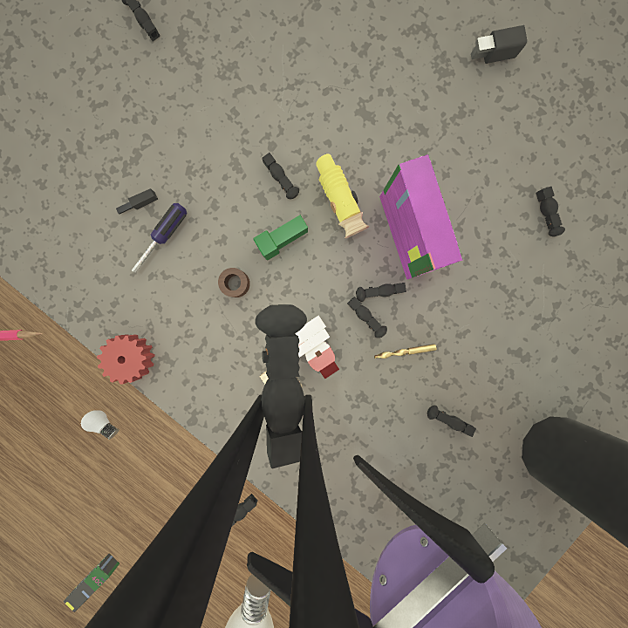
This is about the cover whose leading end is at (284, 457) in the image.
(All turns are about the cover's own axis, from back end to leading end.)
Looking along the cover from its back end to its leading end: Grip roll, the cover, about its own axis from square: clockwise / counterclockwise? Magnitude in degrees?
20 degrees counterclockwise
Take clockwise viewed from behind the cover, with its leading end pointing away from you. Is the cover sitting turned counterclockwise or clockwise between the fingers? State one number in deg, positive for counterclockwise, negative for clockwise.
20
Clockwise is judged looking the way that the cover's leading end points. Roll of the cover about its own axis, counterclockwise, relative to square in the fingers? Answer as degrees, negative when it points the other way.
20
